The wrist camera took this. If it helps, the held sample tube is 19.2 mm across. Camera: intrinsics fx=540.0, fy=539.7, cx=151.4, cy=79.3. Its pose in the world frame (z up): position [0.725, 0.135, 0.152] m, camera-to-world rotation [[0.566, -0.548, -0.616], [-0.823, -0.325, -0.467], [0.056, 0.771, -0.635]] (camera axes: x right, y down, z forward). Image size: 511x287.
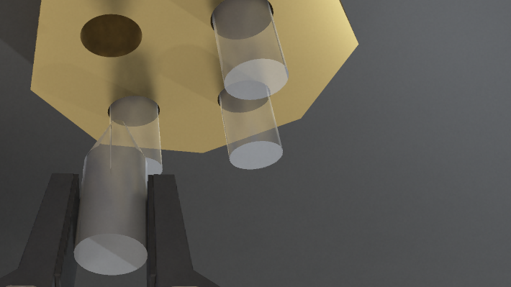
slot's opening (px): x=111, y=36
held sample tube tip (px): x=117, y=124
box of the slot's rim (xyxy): [80, 14, 142, 57]
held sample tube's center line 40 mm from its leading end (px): x=112, y=228
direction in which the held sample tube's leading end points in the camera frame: [-0.01, -0.64, 0.77]
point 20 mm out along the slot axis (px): x=111, y=82
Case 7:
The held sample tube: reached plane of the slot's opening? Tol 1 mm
no
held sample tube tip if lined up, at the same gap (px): x=111, y=94
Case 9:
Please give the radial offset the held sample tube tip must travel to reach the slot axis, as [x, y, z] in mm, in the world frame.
[12.8, 10.0, 0.0]
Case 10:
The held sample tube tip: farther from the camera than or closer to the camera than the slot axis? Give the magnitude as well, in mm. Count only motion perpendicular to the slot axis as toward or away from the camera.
farther, 16.2 mm
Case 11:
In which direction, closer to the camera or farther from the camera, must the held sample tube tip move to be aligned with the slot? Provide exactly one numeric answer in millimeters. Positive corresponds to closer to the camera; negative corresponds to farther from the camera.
16.2
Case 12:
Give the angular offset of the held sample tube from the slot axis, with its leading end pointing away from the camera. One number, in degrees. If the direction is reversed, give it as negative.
10.8
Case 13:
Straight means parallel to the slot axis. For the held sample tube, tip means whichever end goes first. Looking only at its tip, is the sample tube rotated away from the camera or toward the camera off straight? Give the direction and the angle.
Away from the camera, 10.8°
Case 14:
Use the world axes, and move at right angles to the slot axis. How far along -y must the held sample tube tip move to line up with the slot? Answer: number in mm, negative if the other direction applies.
-10.0
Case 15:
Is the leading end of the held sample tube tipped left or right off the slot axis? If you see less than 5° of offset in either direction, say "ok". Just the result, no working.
ok
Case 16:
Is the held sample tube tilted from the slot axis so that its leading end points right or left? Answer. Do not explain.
right
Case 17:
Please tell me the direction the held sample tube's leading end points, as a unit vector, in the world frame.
[-0.13, -0.14, -0.98]
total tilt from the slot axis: 11.2°
